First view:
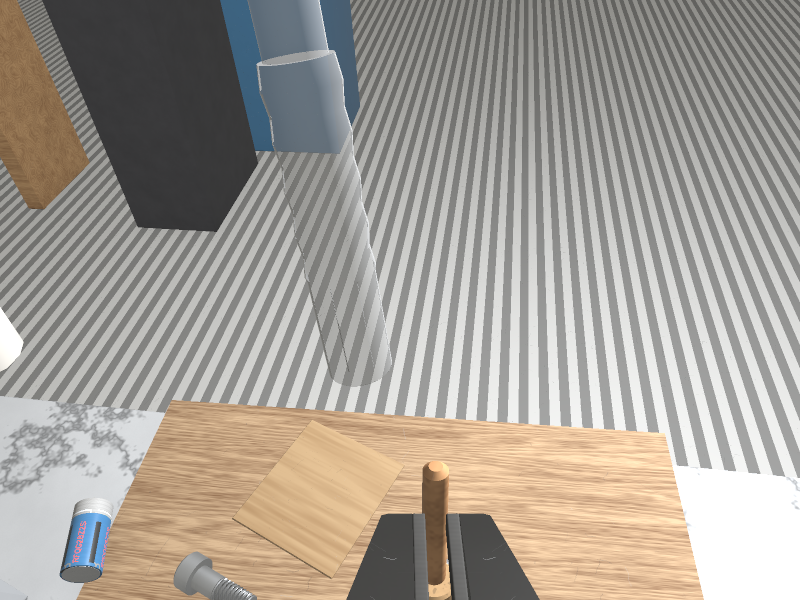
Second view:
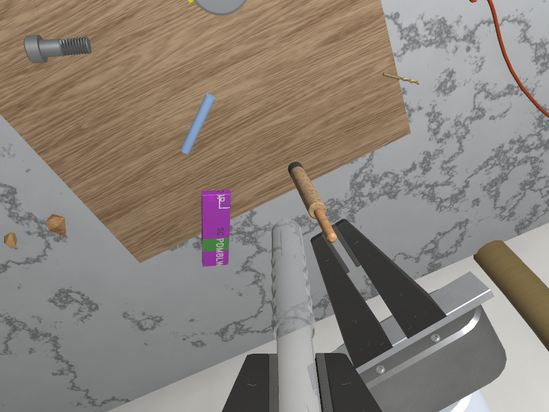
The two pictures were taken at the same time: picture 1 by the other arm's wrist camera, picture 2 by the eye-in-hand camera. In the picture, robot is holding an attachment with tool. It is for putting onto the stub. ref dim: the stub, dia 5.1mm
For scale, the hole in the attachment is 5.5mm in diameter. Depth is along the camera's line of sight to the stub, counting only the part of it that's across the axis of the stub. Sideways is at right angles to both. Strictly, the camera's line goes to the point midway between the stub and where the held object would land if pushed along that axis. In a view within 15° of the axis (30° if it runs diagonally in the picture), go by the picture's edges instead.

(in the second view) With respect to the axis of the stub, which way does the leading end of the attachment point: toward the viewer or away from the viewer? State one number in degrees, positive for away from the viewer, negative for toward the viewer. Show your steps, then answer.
Leading end at (286, 232)
50 mm back along its center line: (292, 307)
If it were straight, that would be at (308, 299)
The difference has a component of 1.2 px away from the viewer
At about 2.44 px/mm, that's 1.2 / 2.44 = 0.5 mm
Its tail end leans asin(0.5 / 50) = 1° that way, so its leading end points toward the viewer
Final answer: -1

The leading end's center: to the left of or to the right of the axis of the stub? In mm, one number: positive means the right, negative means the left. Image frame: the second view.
-18.0

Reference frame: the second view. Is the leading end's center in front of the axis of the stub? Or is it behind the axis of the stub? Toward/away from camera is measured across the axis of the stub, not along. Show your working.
The second view: leading end at (286, 232), stub at (332, 239)
The first view: leading end at (360, 367), stub at (435, 466)
Let g be the gap along the axis, d the offset away from the second view's camera, and s the offset to the right in the second view
s ≈ -18.0 mm
In the second view it looks -12.1 mm out along the axis: 0.52 g + 0.85 d + 0.07 s = -12.1
In the first view it looks 19.5 mm out along the axis: 0.7 g - 0.71 d - 0.07 s = 19.5
Solving: g = 8.1 mm, d = -17.7 mm
Final answer: in front

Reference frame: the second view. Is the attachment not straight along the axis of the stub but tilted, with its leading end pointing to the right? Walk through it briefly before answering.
Leading end at (286, 232)
50 mm back along its center line: (292, 307)
If it were straight, that would be at (308, 299)
The difference has a component of 18.3 px to the left
At about 2.98 px/mm, that's 18.3 / 2.98 = 6.1 mm
Its tail end leans asin(6.1 / 50) = 7° that way, so its leading end points to the right
Final answer: yes

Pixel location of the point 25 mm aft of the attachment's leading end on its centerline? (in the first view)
(338, 261)

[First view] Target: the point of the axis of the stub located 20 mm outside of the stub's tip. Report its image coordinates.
(437, 381)

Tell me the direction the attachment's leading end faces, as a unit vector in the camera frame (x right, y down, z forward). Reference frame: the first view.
[0.14, 0.86, 0.48]

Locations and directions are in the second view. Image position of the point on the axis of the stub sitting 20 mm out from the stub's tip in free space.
(344, 261)

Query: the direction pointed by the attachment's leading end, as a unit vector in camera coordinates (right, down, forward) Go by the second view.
[-0.01, -0.45, 0.89]

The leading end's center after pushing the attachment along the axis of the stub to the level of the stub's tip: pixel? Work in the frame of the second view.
(283, 224)

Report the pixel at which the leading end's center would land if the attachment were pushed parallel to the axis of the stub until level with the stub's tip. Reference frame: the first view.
(362, 397)

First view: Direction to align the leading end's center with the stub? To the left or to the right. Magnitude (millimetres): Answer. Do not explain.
14.4 mm right
